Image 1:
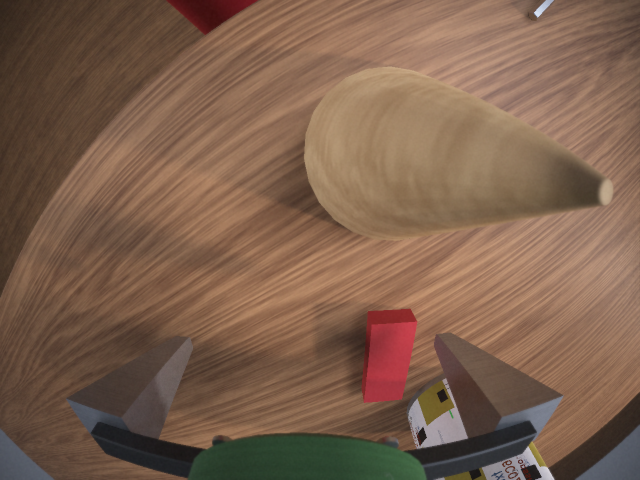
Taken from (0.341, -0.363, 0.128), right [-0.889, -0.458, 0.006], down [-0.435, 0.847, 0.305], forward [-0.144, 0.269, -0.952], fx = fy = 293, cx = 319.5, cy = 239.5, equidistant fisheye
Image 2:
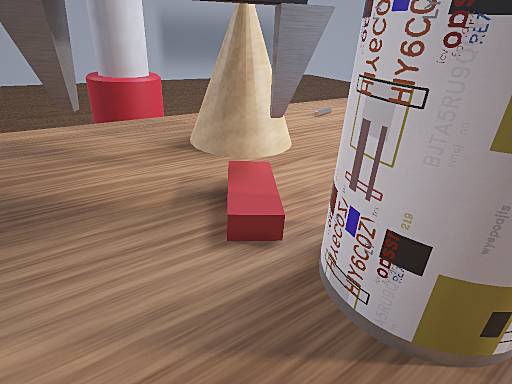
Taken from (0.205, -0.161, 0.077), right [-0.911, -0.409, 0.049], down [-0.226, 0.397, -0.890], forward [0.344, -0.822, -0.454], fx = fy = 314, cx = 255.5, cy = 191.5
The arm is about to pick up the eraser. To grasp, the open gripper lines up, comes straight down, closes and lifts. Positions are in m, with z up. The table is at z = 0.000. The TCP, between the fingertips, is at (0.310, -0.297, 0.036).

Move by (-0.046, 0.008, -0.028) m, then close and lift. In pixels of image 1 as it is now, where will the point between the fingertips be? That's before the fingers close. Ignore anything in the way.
(383, 353)

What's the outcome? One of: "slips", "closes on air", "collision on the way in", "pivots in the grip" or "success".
success
